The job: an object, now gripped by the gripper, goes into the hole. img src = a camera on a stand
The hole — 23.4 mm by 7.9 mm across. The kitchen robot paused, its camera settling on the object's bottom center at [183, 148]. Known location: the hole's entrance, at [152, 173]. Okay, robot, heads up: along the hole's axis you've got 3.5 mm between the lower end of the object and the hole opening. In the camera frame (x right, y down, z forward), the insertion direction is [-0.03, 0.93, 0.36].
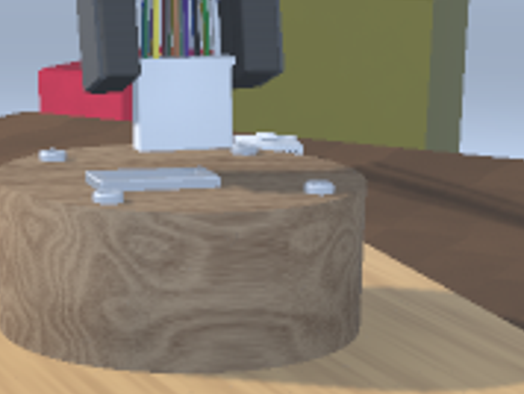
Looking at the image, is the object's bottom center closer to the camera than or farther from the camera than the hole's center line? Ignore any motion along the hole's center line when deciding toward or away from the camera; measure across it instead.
farther
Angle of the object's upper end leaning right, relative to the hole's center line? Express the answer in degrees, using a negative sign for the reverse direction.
-2
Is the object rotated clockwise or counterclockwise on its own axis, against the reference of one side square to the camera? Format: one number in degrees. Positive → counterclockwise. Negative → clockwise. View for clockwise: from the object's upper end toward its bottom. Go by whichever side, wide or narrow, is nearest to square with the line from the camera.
12
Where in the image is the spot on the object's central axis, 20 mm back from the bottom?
[181, 63]
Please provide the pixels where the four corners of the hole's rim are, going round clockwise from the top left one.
[99, 172], [195, 168], [205, 174], [108, 178]
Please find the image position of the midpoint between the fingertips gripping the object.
[182, 82]
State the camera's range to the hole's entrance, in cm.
41.6 cm
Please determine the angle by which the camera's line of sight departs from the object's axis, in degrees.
83°
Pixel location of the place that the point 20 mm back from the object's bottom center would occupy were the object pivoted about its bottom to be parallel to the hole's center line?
[183, 63]
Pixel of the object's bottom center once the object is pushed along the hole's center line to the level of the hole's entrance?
[183, 162]
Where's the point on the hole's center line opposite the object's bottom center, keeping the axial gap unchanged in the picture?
[152, 158]
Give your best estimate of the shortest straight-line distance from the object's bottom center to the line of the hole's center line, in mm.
17 mm
